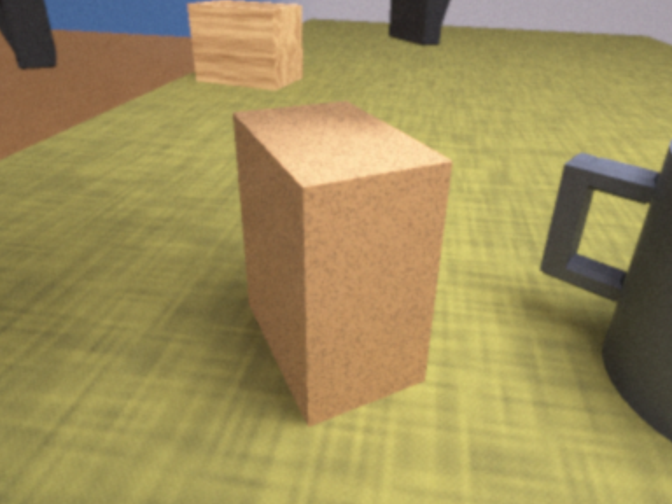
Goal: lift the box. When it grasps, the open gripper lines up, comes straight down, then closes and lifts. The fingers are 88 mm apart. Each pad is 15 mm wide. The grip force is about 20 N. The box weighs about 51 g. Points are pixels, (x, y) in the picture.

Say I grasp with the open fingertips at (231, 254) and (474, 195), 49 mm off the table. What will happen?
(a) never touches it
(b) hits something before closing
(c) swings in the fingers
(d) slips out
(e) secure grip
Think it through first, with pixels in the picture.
Way in: clear.
The fingers overlap it by 29 mm from their tips.
Width at the pads: 41 mm
Once gripped, the pads press on it head-on.
Weight: about 51 g
Center of mass: (329, 247), 6 mm horizontally from the middle of where it's gripped
The pads can hold that.
Answer: e
